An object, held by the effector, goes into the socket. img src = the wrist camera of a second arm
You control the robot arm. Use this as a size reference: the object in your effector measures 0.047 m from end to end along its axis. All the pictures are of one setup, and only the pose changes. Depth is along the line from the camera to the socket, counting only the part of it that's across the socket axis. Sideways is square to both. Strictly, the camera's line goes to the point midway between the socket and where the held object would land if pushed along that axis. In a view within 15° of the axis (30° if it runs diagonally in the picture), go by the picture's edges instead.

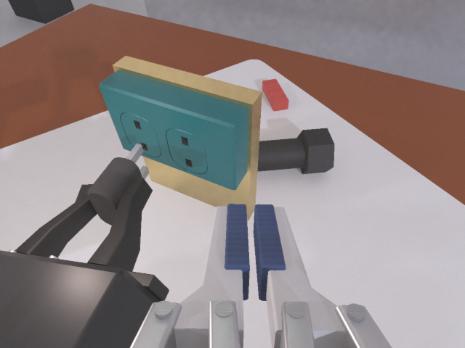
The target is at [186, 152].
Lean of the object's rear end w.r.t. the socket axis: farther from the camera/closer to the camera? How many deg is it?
6 deg closer
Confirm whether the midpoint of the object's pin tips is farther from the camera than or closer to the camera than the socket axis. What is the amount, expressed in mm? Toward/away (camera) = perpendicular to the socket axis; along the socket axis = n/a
14.6 mm farther
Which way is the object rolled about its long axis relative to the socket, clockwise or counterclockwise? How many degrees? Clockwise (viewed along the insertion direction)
2 deg clockwise

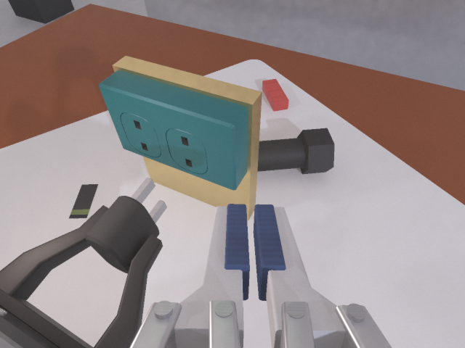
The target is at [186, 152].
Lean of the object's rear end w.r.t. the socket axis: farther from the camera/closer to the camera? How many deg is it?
2 deg farther
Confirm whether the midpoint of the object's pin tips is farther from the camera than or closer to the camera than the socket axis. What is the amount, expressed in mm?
5.8 mm closer
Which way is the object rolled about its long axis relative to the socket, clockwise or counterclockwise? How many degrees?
8 deg counterclockwise

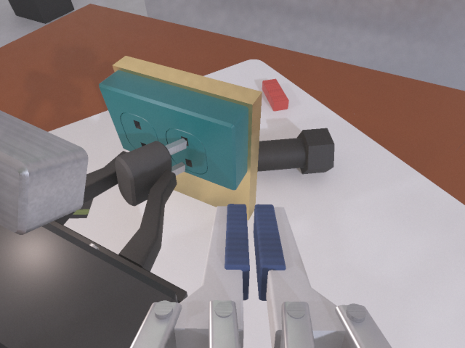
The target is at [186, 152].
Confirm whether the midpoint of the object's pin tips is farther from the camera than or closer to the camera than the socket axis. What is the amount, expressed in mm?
0.3 mm closer
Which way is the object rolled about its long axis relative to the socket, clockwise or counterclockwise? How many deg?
5 deg clockwise

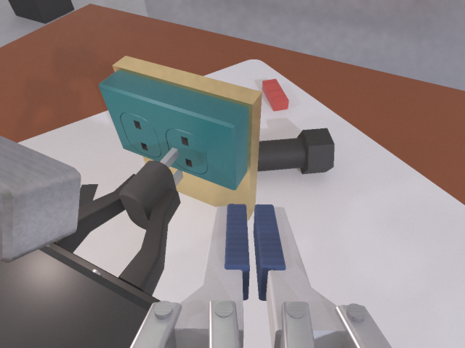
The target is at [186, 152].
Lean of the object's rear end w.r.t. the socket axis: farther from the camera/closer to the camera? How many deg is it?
0 deg
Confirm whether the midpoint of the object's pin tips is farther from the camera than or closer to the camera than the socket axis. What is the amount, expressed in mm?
0.0 mm
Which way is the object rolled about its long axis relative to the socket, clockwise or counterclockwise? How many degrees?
0 deg

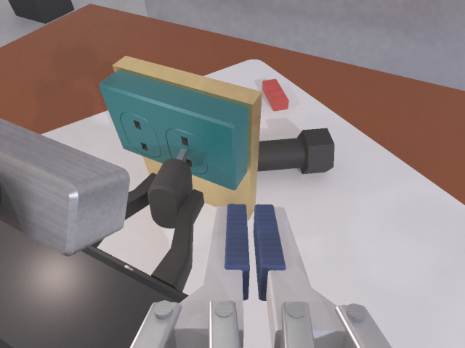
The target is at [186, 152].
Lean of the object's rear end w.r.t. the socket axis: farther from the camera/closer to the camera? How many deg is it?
18 deg closer
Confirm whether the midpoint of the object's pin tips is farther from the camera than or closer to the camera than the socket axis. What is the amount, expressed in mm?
8.7 mm farther
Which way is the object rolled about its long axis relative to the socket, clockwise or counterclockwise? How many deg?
0 deg

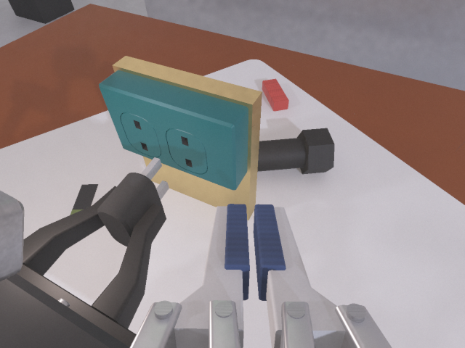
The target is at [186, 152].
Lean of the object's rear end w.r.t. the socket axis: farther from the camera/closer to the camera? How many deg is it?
2 deg closer
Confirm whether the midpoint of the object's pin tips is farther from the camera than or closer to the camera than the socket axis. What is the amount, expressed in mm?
4.8 mm closer
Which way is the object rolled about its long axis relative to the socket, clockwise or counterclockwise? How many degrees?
2 deg counterclockwise

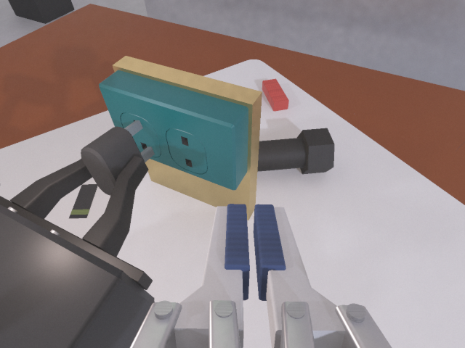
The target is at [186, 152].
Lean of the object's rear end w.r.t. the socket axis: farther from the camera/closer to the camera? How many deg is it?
8 deg closer
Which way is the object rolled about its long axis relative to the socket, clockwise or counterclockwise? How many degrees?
19 deg counterclockwise

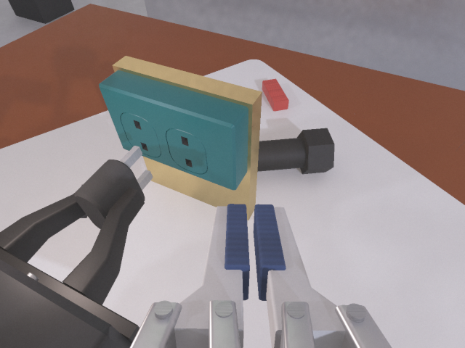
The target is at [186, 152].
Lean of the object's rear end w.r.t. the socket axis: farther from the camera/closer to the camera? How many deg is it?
0 deg
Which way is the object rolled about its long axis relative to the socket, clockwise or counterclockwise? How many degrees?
6 deg counterclockwise
